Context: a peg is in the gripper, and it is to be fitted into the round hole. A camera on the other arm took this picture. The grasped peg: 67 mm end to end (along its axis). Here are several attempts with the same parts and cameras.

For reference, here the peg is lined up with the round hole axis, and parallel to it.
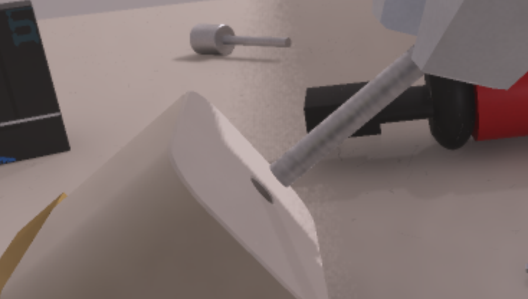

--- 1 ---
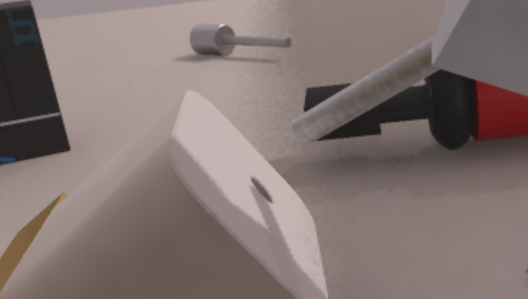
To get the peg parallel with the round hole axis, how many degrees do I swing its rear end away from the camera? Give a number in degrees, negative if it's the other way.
20.3

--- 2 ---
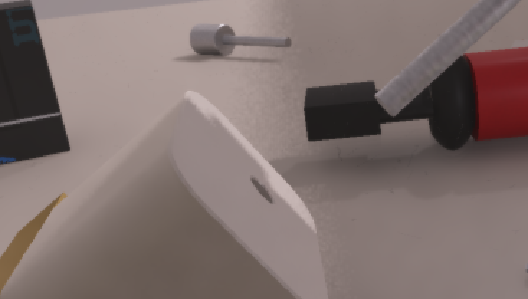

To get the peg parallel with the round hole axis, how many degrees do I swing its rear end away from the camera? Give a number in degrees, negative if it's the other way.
-10.0

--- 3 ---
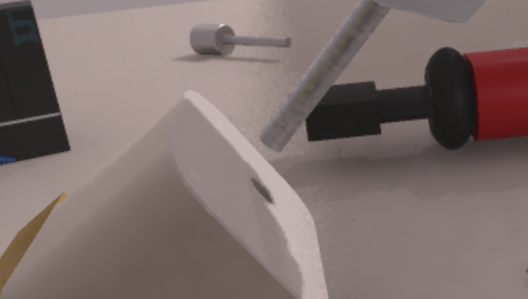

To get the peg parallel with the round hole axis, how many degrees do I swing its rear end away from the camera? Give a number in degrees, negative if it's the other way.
7.3

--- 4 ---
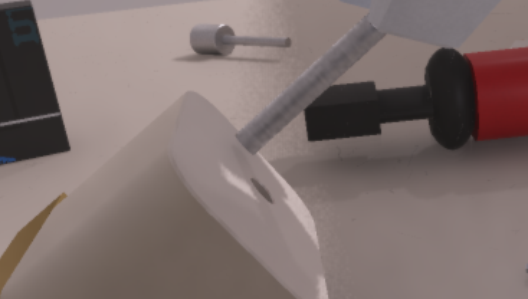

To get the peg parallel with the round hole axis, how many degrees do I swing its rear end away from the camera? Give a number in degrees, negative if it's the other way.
-5.6
